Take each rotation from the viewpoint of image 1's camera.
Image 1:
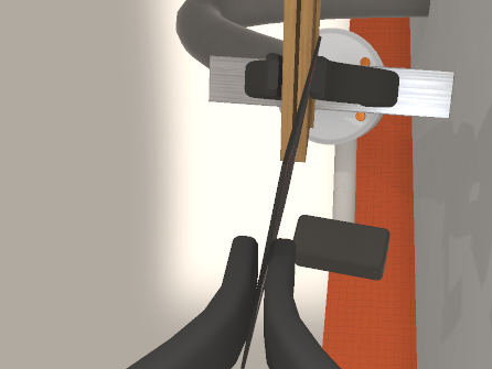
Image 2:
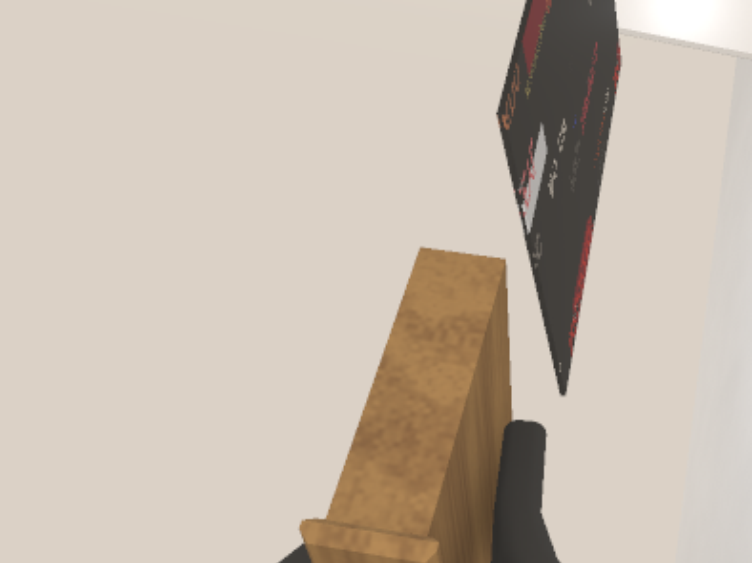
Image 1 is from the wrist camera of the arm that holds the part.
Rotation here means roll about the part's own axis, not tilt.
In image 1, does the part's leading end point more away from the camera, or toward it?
away
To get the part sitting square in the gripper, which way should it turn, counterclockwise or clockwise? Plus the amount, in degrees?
counterclockwise, 9 deg
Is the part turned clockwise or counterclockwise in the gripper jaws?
clockwise
